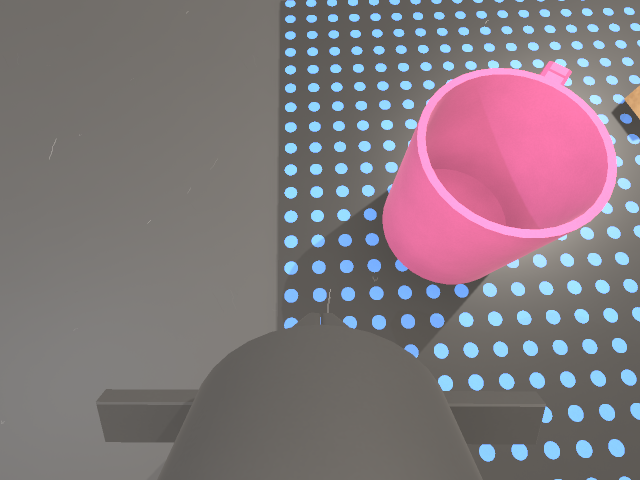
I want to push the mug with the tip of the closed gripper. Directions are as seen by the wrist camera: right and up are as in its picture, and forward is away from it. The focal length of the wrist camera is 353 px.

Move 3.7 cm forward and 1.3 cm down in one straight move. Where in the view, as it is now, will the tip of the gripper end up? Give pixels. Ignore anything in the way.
(320, 328)

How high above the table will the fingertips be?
1.1 cm

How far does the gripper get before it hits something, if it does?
All the way

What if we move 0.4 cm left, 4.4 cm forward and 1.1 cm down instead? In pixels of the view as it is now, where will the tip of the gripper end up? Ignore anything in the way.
(313, 322)

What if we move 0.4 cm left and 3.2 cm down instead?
(310, 394)
